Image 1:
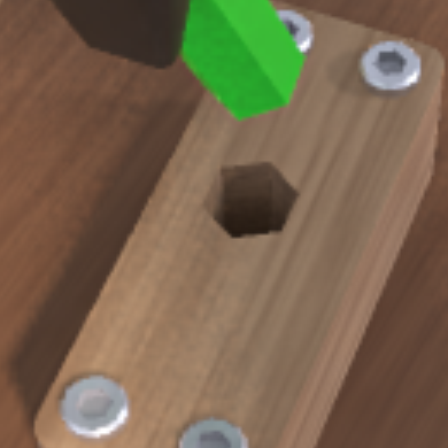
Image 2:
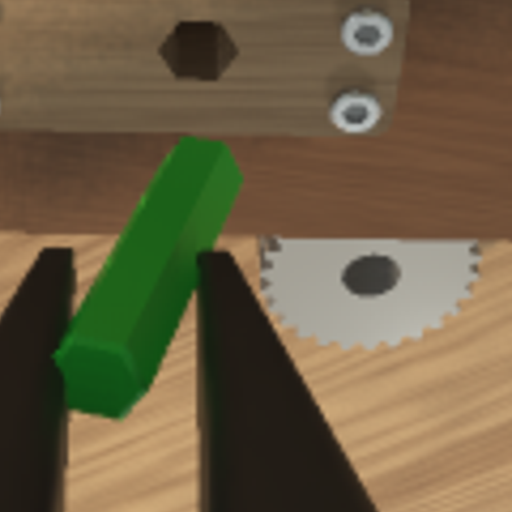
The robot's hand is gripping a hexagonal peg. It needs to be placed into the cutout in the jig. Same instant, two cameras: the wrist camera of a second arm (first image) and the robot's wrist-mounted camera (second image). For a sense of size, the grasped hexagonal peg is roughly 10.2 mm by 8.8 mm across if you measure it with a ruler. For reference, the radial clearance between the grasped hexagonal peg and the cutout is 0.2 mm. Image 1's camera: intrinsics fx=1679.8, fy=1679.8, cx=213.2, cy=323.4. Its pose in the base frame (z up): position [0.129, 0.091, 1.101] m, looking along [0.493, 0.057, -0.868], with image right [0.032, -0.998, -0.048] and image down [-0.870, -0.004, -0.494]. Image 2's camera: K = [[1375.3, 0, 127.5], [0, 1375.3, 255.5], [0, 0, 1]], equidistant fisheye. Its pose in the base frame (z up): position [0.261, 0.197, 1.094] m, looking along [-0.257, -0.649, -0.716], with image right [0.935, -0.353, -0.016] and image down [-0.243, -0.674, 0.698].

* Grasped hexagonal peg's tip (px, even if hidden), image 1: [257, 76]
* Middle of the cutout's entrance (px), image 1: [250, 199]
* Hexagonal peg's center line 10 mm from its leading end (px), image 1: [222, 26]
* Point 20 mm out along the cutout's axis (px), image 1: [244, 85]
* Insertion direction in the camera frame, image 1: [0.05, 0.49, 0.87]
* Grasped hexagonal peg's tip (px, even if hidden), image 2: [203, 170]
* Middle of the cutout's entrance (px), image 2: [198, 51]
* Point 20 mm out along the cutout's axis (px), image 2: [202, 150]
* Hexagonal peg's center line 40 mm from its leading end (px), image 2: [106, 358]
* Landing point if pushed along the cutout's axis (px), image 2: [198, 60]
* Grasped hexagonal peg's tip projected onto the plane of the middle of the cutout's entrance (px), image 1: [262, 202]
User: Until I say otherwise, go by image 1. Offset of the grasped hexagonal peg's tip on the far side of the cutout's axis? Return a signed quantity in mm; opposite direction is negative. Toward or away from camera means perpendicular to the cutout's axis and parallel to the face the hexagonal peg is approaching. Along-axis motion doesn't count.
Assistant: -1
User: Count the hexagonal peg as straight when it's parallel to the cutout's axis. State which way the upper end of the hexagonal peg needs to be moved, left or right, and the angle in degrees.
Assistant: Right, 18.0 degrees
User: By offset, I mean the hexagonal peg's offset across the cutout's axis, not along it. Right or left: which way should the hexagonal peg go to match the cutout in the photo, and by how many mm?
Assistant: Left, 1 mm
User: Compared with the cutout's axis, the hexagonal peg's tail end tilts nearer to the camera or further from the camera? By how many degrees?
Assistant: Nearer, 8.6 degrees
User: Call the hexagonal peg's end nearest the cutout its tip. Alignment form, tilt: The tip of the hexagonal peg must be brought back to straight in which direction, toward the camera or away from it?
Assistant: The tip must be brought back 8.6° toward the camera.
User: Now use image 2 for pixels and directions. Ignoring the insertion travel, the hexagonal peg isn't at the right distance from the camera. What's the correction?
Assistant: Bring it closer to the camera.
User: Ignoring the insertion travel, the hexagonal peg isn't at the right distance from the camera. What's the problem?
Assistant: It's too far from the camera.
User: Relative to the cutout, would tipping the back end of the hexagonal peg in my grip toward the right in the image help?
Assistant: Yes
